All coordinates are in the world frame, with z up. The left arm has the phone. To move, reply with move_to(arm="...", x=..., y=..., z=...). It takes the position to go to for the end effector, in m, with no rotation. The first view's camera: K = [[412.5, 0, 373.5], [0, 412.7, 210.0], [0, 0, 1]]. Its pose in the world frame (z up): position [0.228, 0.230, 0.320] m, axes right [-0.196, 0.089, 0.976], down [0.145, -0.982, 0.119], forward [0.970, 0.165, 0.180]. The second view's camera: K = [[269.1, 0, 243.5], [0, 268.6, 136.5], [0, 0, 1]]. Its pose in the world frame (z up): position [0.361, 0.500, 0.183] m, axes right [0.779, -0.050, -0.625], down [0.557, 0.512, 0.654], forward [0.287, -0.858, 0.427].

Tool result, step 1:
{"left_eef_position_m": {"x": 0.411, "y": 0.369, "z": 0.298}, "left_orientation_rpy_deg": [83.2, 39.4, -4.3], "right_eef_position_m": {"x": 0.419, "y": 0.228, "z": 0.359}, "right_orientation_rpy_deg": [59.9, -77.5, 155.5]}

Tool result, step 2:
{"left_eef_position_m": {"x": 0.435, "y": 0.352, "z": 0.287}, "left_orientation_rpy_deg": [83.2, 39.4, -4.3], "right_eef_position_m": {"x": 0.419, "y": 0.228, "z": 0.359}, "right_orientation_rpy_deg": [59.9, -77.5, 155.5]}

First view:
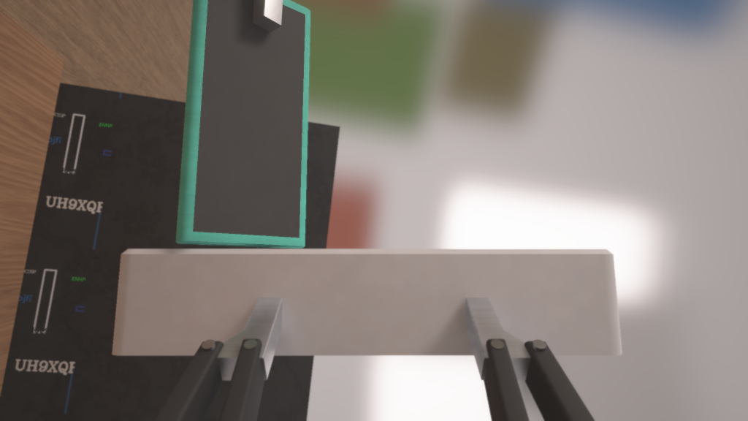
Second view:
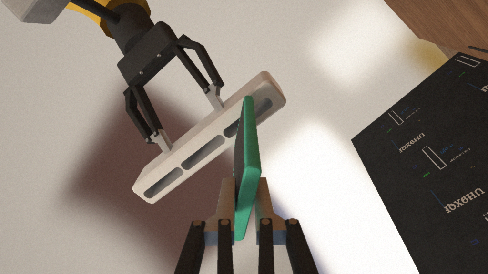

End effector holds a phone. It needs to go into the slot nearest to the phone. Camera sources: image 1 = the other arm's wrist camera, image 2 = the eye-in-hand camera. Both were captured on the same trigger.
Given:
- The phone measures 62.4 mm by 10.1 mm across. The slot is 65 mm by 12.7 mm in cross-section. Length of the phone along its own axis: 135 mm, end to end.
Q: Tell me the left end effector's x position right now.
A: 0.435 m
